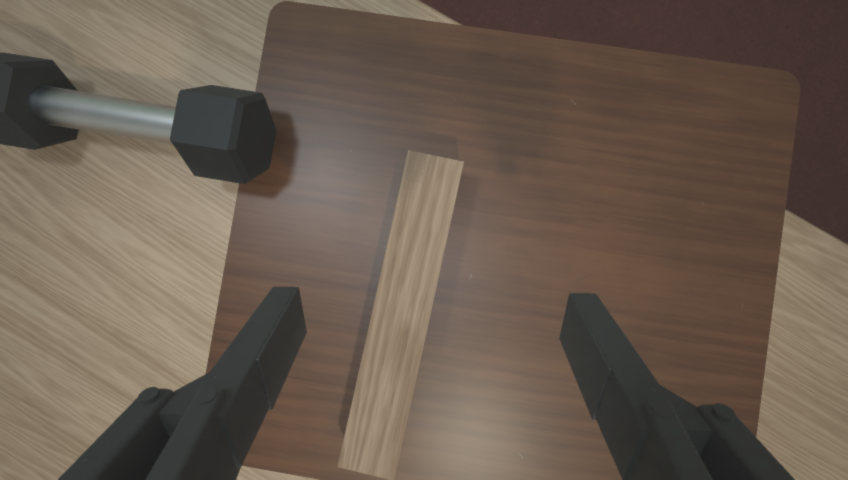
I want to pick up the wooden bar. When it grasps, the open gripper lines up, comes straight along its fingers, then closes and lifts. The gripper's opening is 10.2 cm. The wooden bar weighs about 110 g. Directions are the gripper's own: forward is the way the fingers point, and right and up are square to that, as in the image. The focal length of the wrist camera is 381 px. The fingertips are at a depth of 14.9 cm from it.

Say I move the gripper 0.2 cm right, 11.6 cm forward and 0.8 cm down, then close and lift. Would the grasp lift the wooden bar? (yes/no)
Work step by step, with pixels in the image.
Open fingertips: [361, 212] and [513, 214]
Their height above the table: 0.7 cm
Way in: clear.
The fingers overlap it by 3.0 cm from their tips.
Width at the pads: 4.4 cm
Once gripped, the pads press on it head-on.
Weight: about 110 g
Center of mass: [403, 309]
The pads can hold that.
Answer: yes

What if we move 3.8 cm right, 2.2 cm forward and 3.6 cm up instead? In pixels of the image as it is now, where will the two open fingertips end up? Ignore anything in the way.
[400, 205] and [659, 209]

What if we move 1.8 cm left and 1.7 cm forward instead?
[273, 285] and [509, 290]

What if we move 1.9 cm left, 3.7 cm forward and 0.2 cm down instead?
[288, 264] and [499, 269]

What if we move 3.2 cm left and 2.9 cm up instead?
[203, 243] and [487, 248]
